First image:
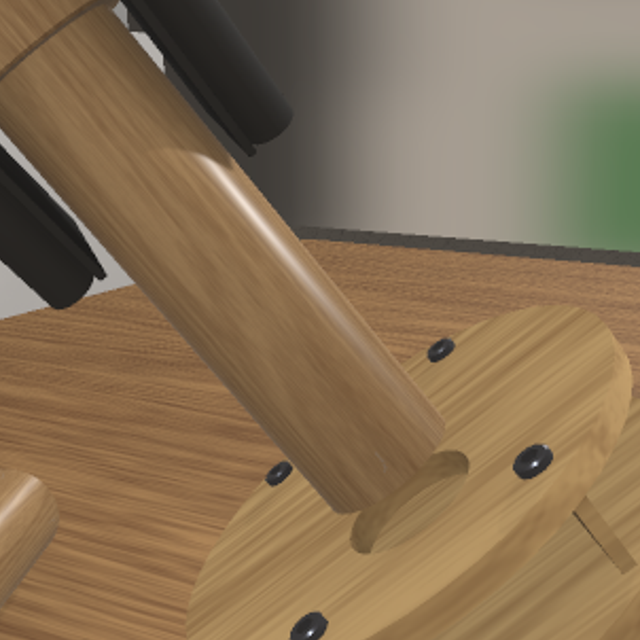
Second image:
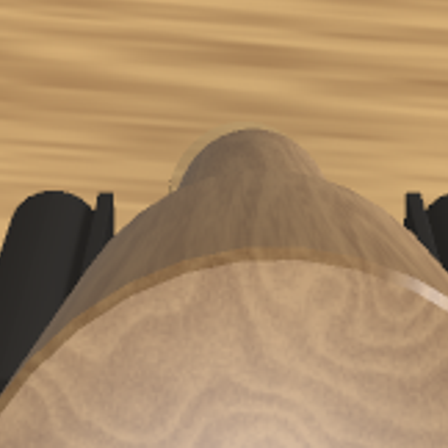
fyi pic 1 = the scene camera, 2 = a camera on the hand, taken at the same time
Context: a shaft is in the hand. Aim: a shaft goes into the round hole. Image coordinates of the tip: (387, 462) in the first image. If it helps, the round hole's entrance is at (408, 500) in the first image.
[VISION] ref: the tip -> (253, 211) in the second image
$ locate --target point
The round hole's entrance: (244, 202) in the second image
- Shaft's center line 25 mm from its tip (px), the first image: (300, 359)
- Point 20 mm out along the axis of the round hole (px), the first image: (342, 419)
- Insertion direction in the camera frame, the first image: [0.60, 0.75, 0.29]
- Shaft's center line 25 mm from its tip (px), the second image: (255, 240)
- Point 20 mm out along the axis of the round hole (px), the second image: (246, 227)
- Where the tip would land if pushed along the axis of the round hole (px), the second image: (252, 201)
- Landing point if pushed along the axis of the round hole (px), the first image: (414, 495)
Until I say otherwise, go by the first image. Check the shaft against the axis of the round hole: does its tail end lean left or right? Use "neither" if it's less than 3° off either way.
neither
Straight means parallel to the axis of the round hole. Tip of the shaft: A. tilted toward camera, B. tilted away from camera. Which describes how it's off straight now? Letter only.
A
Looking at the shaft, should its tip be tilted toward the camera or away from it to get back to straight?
away
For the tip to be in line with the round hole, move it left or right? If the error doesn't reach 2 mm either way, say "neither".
neither
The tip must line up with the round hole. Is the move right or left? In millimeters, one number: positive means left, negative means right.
1.4
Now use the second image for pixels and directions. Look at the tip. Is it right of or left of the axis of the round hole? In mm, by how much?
Right, 1.4 mm
